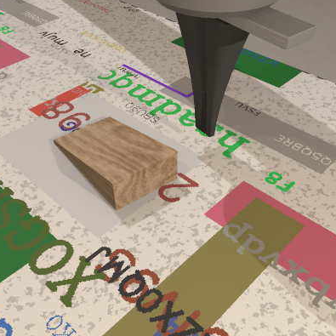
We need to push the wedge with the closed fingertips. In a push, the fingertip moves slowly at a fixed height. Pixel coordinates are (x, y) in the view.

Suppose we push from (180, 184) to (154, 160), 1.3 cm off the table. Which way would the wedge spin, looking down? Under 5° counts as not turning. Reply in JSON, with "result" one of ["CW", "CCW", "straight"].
{"result": "CCW"}
